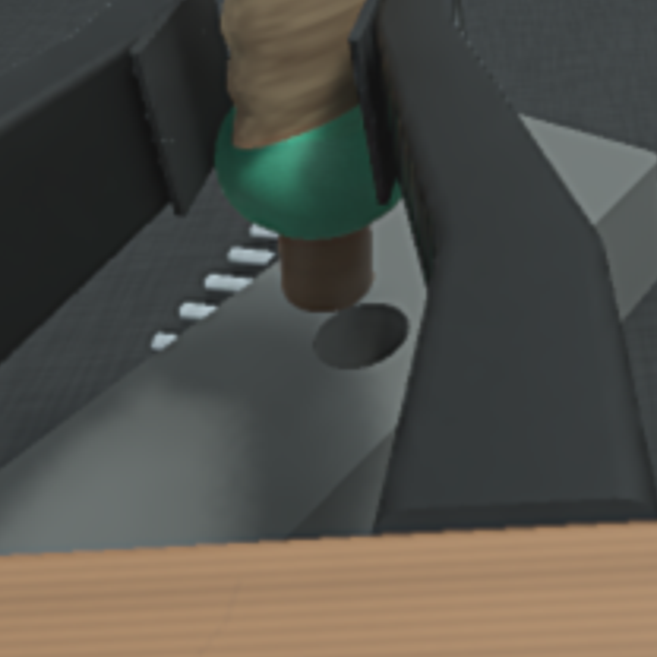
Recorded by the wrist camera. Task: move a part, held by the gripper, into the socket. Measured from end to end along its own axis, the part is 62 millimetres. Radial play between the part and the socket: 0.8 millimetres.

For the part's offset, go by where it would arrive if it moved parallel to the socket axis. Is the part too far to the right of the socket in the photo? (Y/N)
N

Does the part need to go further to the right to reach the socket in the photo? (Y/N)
Y

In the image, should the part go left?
No

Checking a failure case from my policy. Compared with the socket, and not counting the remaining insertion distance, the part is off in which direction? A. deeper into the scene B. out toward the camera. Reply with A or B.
B

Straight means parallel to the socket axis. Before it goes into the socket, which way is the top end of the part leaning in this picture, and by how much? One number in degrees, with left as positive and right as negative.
-7°

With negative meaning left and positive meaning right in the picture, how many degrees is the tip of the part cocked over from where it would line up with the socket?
-7°

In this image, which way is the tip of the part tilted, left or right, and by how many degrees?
Left, 7 degrees
